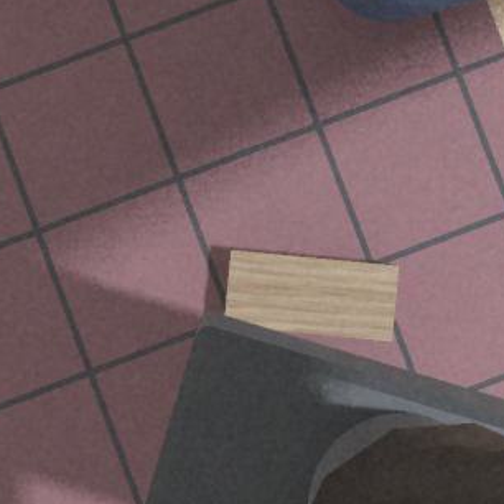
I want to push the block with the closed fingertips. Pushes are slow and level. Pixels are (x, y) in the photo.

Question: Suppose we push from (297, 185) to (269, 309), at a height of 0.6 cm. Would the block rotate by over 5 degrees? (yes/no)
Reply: yes
